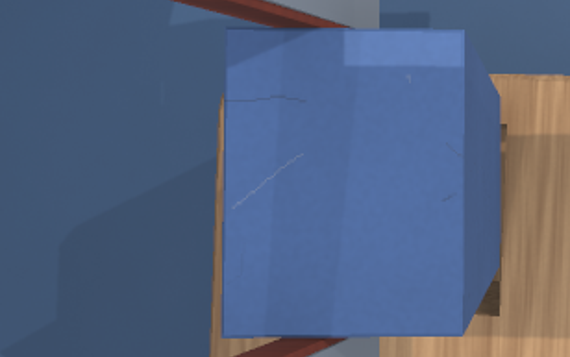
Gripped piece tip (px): [435, 181]
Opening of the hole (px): [430, 216]
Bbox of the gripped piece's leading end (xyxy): [369, 96, 500, 265]
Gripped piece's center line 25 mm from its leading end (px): [416, 181]
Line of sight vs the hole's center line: 21 degrees
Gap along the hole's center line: 0.33 cm
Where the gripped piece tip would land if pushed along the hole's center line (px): [442, 180]
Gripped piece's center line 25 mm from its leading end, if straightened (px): [378, 185]
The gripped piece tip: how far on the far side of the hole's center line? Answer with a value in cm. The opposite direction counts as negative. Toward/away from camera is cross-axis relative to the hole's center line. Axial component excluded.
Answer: -0.32
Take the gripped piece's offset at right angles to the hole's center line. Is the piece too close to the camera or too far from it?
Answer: Too close
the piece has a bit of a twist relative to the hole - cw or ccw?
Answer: ccw
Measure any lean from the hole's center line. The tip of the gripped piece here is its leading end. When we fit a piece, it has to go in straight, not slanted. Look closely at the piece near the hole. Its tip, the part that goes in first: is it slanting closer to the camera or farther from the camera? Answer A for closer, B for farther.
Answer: B
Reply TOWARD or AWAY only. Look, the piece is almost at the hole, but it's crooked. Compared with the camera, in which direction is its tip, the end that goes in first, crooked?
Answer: AWAY
